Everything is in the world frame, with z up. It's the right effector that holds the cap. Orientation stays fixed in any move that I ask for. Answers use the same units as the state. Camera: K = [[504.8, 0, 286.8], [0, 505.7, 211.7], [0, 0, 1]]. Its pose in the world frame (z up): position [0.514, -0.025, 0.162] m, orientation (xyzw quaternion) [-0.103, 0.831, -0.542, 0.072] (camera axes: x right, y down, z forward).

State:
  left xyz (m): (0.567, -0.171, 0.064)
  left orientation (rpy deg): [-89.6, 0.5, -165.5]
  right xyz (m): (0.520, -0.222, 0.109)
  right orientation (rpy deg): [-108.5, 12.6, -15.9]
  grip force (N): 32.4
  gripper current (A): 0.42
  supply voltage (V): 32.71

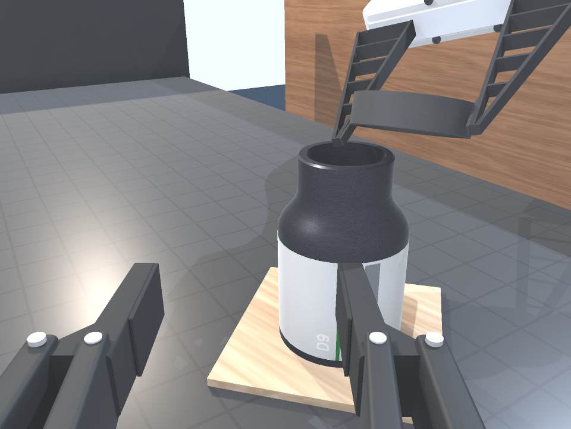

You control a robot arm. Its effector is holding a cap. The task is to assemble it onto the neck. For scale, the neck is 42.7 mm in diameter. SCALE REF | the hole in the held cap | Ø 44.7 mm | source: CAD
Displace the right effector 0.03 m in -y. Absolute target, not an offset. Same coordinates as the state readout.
(0.520, -0.252, 0.109)
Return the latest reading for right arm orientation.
[-108.5, 12.6, -15.9]
